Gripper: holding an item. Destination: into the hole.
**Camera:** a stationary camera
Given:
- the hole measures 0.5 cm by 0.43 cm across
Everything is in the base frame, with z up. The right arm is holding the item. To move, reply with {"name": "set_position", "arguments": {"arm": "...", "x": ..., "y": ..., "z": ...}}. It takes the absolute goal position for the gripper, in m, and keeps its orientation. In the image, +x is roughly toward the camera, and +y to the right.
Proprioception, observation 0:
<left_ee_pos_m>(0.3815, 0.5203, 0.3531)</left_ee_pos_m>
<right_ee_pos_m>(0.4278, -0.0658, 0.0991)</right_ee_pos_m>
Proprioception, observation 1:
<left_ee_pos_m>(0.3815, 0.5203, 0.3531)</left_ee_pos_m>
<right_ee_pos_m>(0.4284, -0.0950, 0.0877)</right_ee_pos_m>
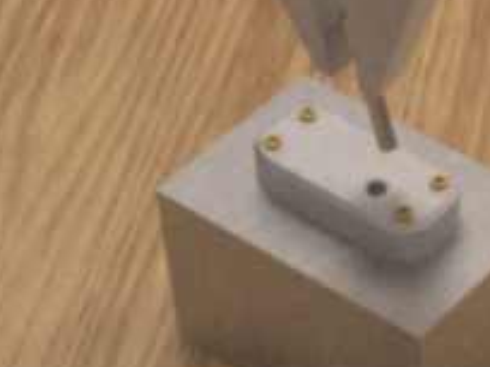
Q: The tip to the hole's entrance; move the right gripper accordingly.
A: {"name": "set_position", "arguments": {"arm": "right", "x": 0.4298, "y": -0.0983, "z": 0.0772}}
